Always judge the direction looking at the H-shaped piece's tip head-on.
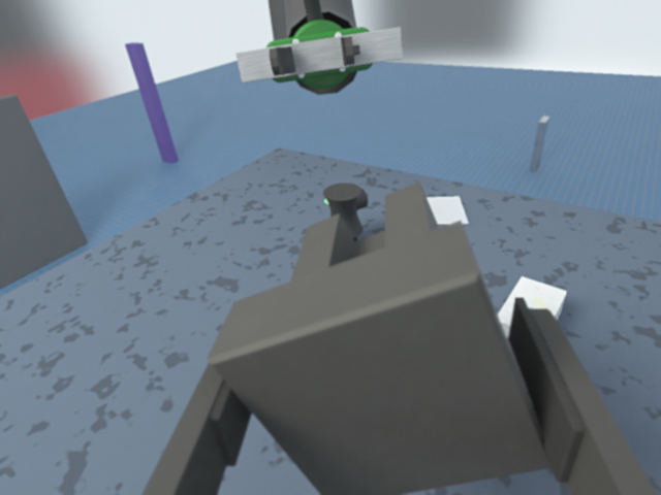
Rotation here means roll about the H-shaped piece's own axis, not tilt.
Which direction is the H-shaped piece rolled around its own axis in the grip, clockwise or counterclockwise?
clockwise

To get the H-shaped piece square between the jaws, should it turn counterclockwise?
yes
